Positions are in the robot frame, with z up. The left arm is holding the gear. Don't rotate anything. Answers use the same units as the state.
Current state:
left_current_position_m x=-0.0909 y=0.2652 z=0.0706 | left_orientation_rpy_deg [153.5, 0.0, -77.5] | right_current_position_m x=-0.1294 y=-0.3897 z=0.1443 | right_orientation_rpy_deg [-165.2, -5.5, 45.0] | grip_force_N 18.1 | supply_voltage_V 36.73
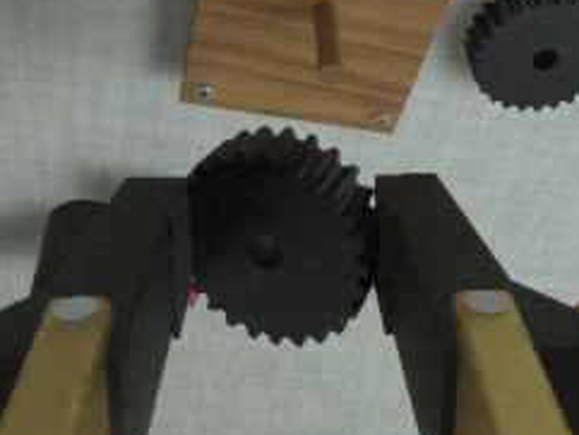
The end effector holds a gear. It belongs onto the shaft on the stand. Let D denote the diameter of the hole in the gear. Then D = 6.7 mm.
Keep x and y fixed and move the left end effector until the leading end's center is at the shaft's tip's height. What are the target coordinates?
x=-0.0909 y=0.2652 z=0.0389
